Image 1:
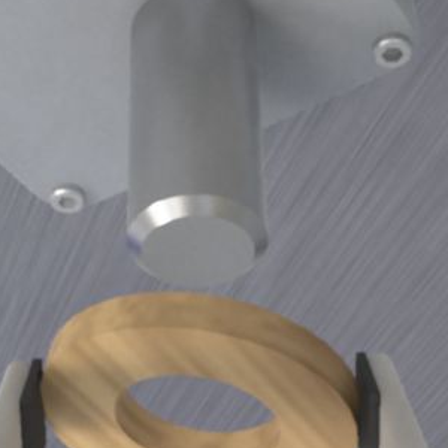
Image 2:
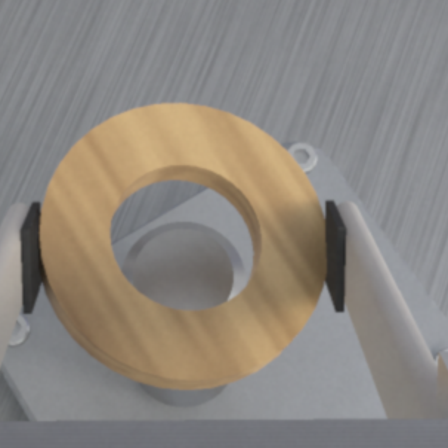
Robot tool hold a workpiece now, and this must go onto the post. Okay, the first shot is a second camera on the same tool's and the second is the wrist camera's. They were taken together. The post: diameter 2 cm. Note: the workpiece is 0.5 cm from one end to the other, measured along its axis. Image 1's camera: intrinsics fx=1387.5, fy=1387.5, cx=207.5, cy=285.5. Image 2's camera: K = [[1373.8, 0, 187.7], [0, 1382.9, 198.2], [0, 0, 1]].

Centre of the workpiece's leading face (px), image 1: [203, 387]
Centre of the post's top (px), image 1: [197, 252]
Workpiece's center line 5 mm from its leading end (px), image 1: [197, 420]
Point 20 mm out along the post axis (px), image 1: [200, 371]
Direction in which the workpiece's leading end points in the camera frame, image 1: [0.16, -0.78, 0.60]
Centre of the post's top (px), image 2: [183, 276]
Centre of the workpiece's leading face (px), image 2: [179, 249]
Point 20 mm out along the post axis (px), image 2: [182, 230]
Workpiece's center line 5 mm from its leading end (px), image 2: [186, 237]
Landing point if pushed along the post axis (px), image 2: [180, 307]
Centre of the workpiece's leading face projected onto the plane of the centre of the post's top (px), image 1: [200, 229]
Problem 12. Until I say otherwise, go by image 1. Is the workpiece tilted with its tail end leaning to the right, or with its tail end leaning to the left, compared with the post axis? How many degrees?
10.1° left
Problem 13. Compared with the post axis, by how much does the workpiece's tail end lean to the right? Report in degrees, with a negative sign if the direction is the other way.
-10.1
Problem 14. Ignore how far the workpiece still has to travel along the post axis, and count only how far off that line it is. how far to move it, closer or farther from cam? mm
farther, 5.0 mm
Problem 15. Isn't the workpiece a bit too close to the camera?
Yes
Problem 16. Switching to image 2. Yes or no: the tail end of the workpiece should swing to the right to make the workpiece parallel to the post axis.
No
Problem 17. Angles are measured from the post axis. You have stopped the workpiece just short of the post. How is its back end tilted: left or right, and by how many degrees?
Right, 10.1°
